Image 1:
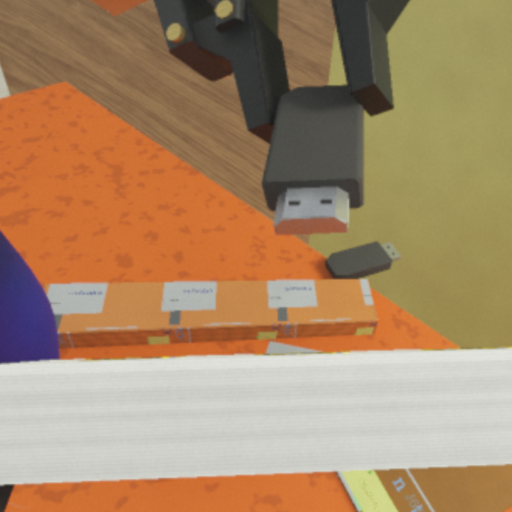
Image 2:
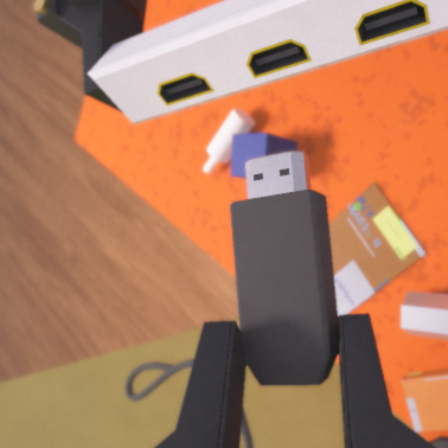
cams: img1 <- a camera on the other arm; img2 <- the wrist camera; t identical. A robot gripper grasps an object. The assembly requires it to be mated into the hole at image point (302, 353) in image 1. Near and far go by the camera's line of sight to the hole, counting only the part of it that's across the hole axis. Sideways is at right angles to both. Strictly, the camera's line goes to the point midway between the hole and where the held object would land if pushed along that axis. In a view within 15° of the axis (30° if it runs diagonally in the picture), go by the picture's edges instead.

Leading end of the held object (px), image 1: [310, 226]
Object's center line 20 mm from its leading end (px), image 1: [317, 162]
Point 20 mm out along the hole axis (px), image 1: [301, 233]
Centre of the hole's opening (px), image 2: [276, 58]
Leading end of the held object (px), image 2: [274, 157]
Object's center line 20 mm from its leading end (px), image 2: [282, 248]
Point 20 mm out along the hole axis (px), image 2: [256, 109]
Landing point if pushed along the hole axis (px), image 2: [293, 95]
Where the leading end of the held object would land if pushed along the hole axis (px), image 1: [311, 351]
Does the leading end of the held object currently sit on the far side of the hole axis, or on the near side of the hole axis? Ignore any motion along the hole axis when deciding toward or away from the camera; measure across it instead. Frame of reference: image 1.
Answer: Far side
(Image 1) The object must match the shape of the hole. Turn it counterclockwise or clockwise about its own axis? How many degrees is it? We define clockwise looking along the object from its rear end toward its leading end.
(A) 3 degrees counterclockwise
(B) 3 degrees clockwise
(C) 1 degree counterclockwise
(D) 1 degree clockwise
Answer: A
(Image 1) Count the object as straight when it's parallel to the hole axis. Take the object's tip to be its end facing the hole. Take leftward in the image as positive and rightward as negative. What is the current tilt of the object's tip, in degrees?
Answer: 5°
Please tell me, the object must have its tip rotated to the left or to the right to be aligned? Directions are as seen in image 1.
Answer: To the right.
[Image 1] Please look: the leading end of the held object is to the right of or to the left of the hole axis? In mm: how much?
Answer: 1.5 mm right
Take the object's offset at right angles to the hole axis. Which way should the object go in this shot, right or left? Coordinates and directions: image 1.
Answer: It should go left.
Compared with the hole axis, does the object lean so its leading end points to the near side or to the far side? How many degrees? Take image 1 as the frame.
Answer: 35 degrees to the near side
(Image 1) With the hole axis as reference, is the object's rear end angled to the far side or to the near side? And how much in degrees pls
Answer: 35 degrees to the far side
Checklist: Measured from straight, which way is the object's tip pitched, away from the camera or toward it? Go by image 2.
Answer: The tip is pitched 27° toward the camera.
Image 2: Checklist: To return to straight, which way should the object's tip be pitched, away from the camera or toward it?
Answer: The tip should be pitched 27° away from the camera.
